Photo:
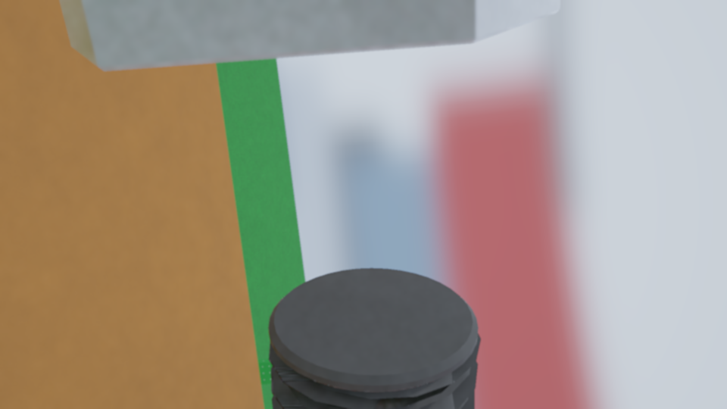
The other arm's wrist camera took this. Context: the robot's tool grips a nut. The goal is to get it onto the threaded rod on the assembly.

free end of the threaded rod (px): (373, 312)
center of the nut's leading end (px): (313, 31)
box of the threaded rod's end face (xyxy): [274, 268, 472, 374]
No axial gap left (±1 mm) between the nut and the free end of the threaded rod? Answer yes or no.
no
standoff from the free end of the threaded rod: 29.9 mm
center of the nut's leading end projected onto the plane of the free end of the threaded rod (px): (321, 317)
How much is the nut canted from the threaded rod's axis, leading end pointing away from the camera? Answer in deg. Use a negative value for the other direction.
1
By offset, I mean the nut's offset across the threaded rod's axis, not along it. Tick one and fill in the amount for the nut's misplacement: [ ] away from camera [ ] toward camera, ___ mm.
Toward camera, 0.7 mm
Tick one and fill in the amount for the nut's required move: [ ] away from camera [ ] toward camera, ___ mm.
Away from camera, 0.7 mm
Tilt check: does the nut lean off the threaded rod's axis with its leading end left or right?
right
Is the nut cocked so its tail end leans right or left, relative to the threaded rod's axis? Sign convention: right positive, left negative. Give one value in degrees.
-4
